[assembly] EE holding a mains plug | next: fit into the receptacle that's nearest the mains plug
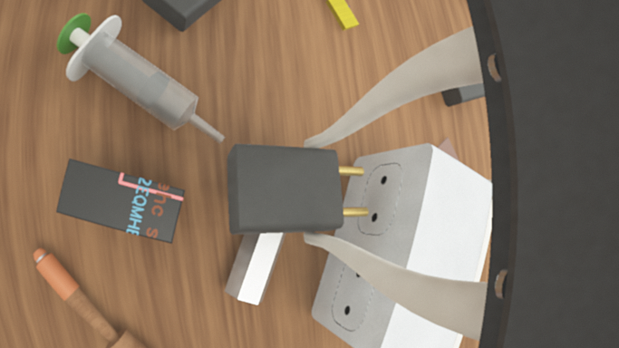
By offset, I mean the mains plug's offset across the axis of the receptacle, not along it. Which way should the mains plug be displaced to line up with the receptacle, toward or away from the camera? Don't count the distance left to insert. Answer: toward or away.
away

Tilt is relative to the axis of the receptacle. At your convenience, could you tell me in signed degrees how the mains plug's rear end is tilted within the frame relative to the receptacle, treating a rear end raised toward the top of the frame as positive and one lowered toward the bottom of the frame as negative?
-17°

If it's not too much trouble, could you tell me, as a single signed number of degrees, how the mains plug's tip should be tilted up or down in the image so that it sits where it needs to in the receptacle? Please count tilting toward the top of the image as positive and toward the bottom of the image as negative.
-17°

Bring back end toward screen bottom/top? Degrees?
Toward screen top, 17°

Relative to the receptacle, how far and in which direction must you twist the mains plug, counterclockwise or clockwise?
Twist it 11° clockwise.

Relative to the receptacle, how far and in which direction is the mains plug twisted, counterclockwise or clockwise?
It's twisted 11° counterclockwise.

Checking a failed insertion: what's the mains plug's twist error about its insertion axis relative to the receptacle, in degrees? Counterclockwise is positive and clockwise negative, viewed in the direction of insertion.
11°

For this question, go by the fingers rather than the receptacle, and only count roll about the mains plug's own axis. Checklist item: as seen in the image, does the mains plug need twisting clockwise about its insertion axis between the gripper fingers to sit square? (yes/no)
Yes
